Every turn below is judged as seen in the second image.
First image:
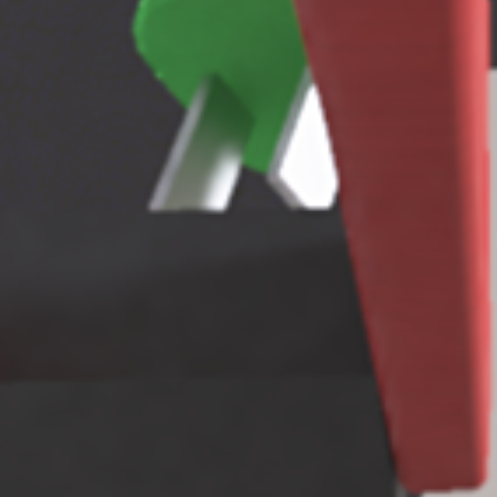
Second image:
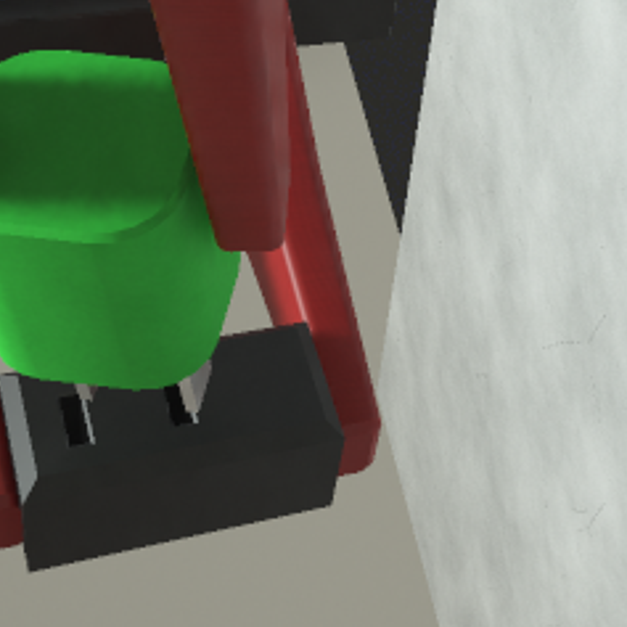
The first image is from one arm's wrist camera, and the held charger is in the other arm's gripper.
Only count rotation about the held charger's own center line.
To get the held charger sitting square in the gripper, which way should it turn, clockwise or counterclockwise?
counterclockwise

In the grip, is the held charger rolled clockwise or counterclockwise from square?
clockwise

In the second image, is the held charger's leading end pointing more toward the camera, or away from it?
away
